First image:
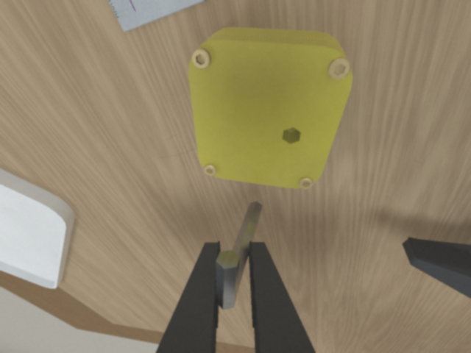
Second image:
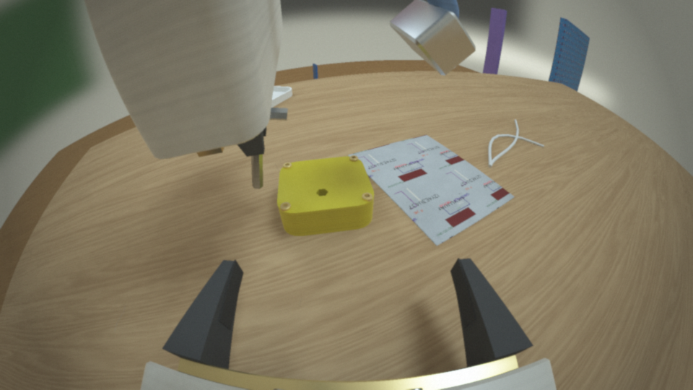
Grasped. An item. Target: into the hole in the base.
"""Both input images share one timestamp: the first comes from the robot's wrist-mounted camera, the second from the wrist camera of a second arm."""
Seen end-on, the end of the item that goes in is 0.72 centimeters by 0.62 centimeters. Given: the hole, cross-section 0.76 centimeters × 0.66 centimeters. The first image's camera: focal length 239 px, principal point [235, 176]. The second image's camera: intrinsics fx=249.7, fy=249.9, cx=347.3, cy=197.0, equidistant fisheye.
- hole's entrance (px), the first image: [291, 135]
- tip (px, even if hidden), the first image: [256, 206]
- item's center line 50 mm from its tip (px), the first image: [225, 298]
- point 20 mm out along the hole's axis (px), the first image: [290, 169]
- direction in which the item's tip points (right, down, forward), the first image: [0.27, -0.49, 0.83]
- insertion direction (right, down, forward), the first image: [0.19, -0.66, 0.73]
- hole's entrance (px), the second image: [322, 192]
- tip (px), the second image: [257, 186]
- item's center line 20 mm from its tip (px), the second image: [257, 158]
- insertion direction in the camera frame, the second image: [0.01, 0.76, 0.65]
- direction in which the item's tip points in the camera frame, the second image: [-0.16, 0.82, 0.55]
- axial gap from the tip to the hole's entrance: 2.4 mm
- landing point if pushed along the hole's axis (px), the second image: [258, 189]
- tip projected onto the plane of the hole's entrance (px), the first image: [256, 202]
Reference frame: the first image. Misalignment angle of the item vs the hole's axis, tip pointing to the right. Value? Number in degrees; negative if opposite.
5
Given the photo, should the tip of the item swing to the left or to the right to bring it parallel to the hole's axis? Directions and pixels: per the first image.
left
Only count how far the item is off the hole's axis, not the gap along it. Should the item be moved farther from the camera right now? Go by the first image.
No
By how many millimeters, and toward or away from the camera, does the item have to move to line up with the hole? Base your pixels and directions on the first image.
40.7 mm toward the camera.
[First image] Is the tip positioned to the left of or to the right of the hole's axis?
left
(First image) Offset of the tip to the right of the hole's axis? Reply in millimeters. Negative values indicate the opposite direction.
-11.3
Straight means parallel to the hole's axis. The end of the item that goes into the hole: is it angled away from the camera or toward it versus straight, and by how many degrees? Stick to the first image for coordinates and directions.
Away from the camera, 11°
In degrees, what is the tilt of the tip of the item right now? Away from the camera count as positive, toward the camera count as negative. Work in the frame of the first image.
+11°
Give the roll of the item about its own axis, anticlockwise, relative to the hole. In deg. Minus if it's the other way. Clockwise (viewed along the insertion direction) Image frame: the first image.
1
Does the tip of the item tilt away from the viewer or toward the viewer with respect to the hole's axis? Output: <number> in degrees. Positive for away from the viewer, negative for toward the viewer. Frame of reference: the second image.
-4
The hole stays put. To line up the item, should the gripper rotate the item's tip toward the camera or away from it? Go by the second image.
Rotate the tip 4° away from the camera.
